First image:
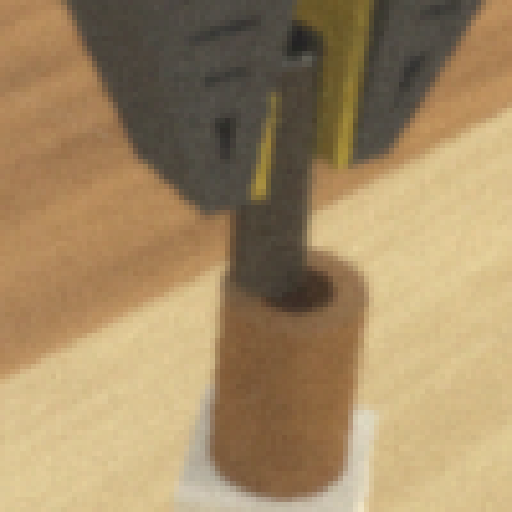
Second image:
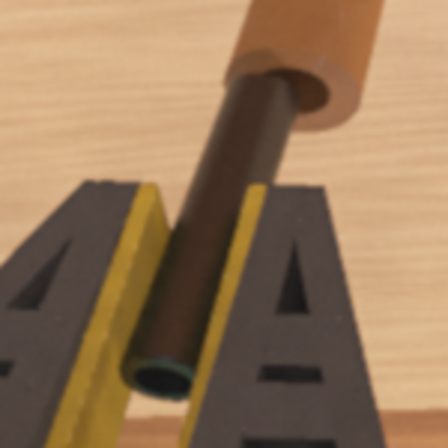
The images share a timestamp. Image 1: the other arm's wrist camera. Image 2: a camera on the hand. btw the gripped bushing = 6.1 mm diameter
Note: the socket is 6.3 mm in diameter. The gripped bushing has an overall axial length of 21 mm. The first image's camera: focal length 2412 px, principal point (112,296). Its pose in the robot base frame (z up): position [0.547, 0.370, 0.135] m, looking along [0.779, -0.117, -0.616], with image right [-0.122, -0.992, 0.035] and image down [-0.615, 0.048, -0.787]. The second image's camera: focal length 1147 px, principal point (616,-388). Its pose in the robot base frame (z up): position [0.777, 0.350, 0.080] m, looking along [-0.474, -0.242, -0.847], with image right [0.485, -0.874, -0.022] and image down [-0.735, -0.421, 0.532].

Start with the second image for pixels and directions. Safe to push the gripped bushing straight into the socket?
No. Shift the gripped bushing 2 mm right and 1 mm farther from the camera. Then slide it straight in.

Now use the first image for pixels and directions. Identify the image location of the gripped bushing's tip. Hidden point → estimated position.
(267,272)

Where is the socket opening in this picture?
(294,288)

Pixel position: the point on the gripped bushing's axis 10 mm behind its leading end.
(274,165)

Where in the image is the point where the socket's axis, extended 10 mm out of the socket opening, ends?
(305,182)

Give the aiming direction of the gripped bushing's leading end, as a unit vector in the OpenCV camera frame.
[-0.01, 0.78, 0.63]

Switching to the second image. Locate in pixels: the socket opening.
(292,91)

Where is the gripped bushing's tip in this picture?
(263,97)

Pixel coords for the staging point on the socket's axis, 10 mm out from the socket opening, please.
(257,208)

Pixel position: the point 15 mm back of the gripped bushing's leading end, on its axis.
(196,286)

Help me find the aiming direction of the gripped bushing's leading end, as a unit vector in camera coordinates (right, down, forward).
[0.05, -0.53, 0.85]

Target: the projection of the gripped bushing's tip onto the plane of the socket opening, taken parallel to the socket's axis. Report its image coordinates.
(268,81)

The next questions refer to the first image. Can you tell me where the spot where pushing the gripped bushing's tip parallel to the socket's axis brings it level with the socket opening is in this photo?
(266,287)
